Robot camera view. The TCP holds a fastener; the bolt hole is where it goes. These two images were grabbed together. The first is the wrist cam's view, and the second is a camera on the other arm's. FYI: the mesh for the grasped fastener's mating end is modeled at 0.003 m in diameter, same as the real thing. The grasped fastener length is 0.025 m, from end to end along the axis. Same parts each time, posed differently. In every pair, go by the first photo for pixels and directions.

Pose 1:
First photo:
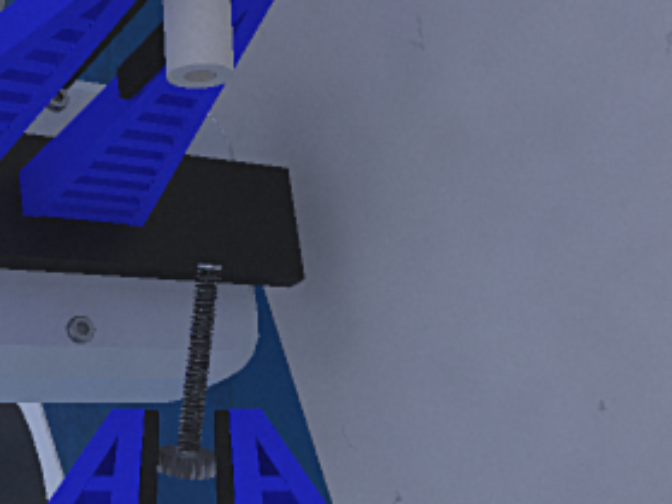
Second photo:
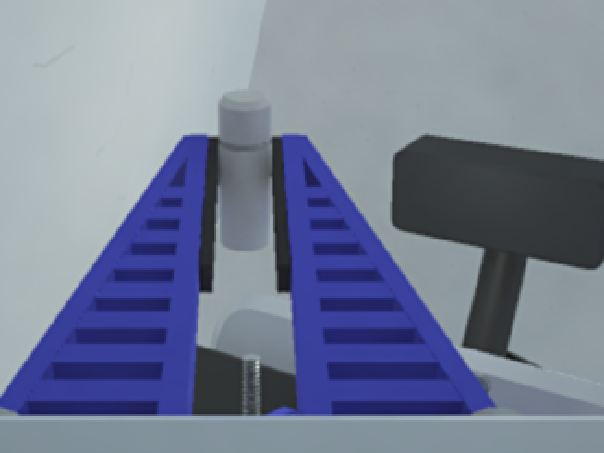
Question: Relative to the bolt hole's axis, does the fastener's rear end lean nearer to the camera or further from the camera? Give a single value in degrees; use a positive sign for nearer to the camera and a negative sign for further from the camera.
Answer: -15

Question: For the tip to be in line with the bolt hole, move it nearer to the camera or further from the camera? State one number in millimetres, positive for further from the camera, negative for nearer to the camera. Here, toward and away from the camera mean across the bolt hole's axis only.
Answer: 2
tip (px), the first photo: (209,264)
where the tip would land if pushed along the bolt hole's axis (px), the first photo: (199,69)
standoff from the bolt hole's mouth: 23 mm

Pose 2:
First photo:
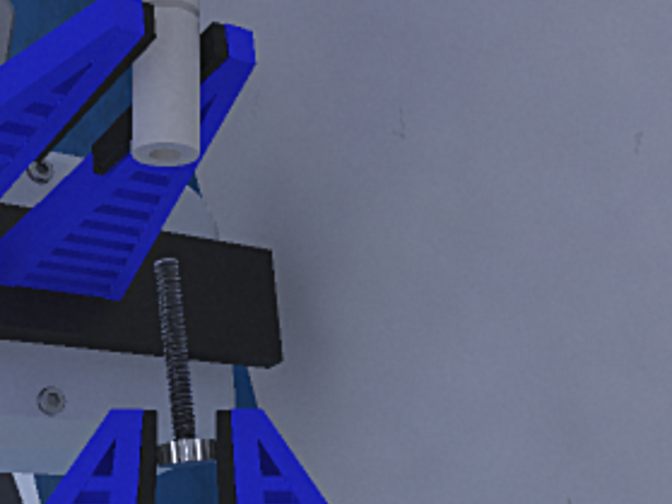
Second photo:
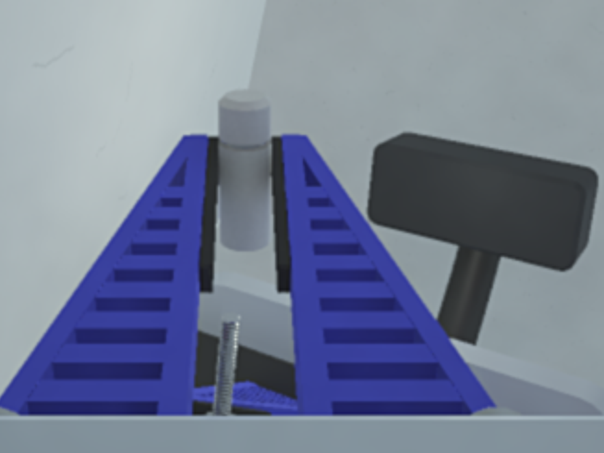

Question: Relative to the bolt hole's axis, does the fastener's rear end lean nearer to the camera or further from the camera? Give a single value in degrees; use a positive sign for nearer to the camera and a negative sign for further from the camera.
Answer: 1

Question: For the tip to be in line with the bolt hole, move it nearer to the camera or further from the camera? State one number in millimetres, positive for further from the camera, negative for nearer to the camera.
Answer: -4
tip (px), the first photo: (166,261)
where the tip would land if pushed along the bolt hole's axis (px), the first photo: (166,167)
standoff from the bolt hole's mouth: 12 mm

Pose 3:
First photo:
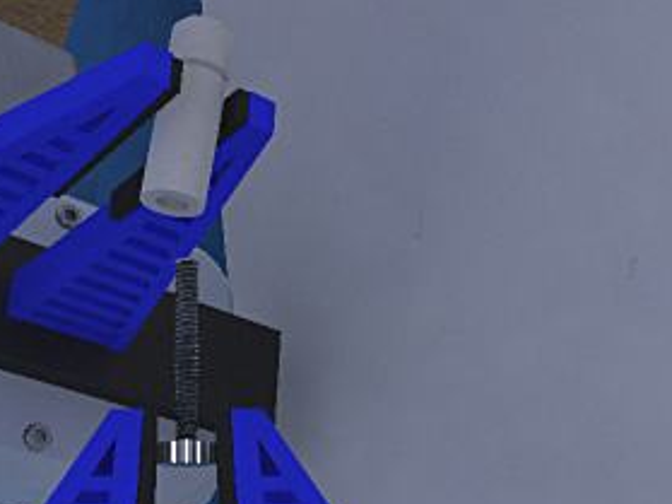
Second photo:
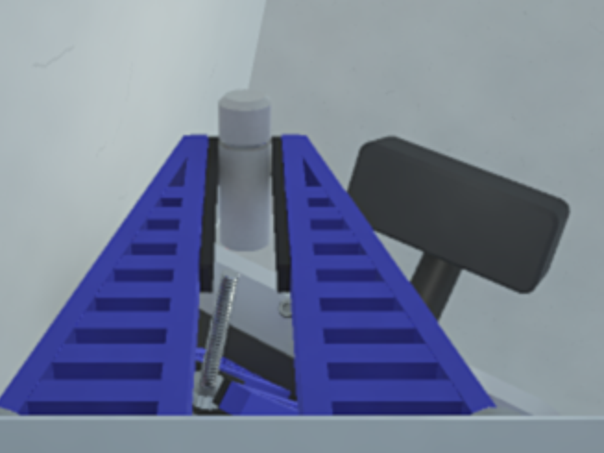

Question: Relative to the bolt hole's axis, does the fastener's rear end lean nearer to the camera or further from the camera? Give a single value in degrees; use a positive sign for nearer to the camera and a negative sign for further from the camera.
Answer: -4

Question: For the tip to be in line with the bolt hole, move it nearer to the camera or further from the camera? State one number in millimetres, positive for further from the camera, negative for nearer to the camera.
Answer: 1
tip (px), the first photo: (186,260)
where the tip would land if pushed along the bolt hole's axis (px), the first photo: (196,206)
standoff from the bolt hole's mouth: 7 mm

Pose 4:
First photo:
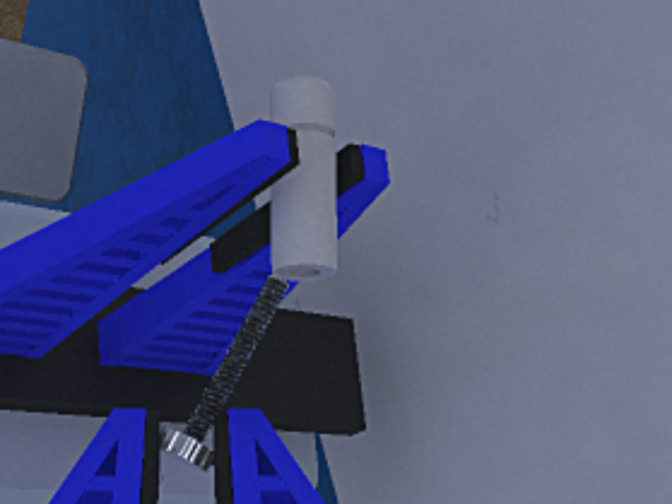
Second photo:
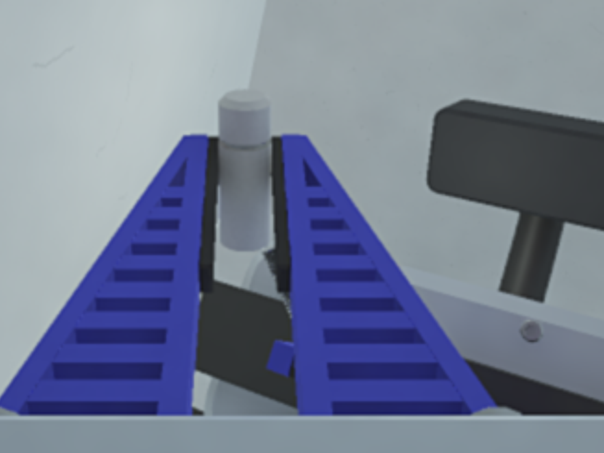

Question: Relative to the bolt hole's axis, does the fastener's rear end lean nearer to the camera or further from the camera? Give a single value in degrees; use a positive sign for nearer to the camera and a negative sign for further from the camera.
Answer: 3

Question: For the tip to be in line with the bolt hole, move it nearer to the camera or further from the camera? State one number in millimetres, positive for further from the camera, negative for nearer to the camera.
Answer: 2
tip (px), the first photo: (279,280)
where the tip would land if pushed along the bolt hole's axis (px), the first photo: (279,268)
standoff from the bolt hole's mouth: 1 mm
